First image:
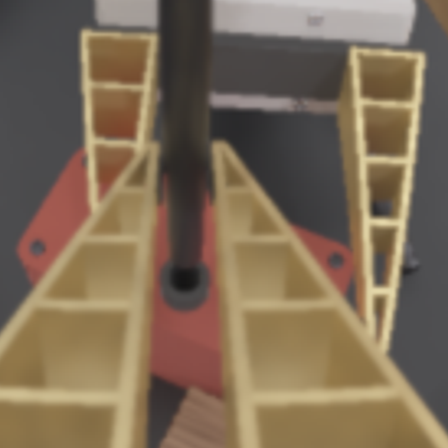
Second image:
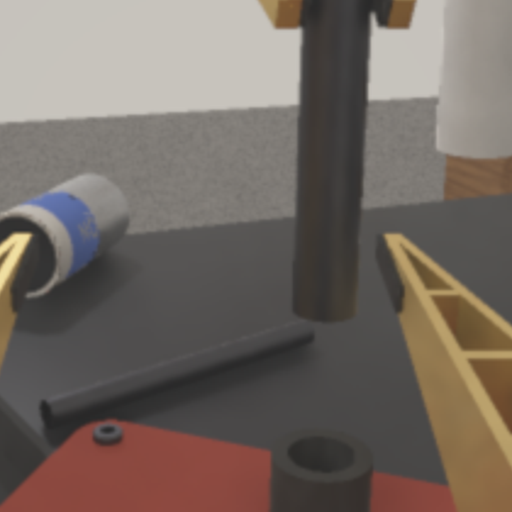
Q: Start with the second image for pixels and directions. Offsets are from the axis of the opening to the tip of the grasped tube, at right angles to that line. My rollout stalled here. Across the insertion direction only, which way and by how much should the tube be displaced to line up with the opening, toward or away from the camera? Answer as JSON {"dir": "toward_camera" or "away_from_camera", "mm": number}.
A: {"dir": "toward_camera", "mm": 1.5}
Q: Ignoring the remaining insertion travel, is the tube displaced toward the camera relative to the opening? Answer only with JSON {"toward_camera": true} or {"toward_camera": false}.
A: {"toward_camera": false}
